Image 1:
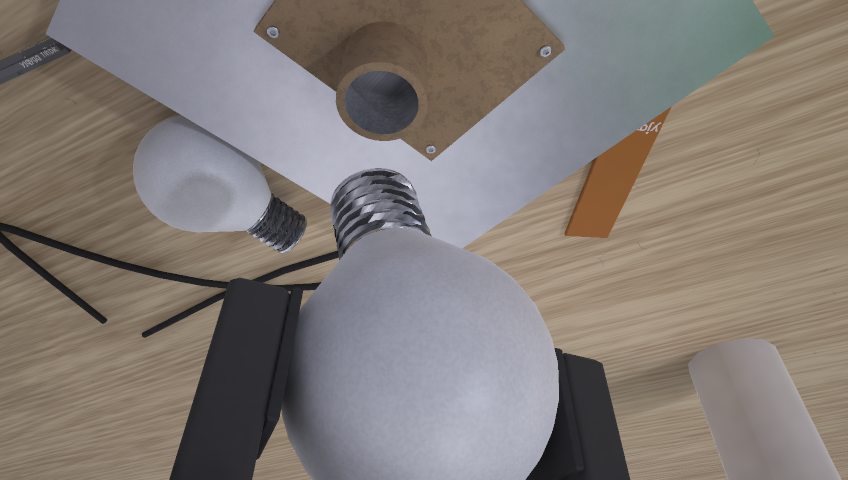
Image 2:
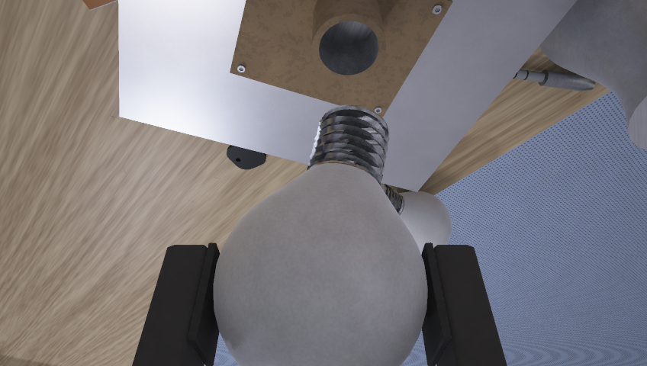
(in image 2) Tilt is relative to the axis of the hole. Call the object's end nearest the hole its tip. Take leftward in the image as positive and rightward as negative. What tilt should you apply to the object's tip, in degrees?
12°
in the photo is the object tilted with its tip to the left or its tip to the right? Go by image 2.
right
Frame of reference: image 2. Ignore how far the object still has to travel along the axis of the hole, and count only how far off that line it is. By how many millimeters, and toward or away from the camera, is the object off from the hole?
1 mm away from the camera.
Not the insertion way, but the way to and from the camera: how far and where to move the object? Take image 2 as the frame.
1 mm closer to the camera
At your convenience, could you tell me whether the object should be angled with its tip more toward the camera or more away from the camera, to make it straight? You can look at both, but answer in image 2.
Away
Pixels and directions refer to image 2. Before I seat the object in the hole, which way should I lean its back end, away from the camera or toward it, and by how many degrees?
Toward the camera, by 7 degrees.
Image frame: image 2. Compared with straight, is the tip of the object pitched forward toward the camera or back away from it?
The tip is pitched forward toward the camera.
